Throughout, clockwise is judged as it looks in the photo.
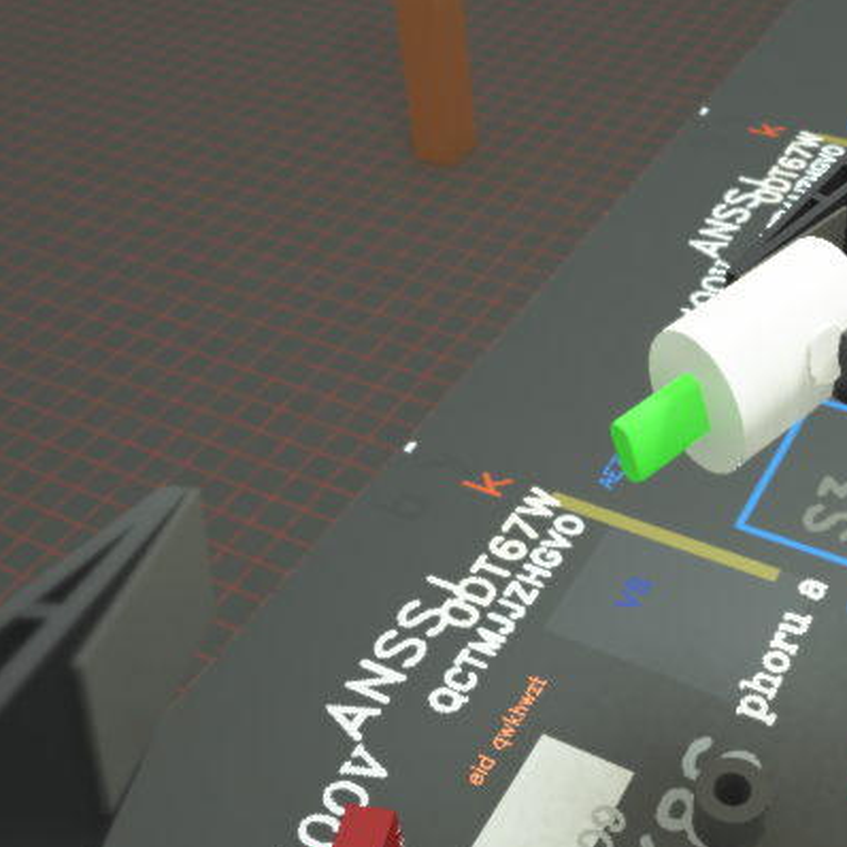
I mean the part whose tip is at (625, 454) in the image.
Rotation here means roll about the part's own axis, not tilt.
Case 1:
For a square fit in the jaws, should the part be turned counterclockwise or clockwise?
Clockwise
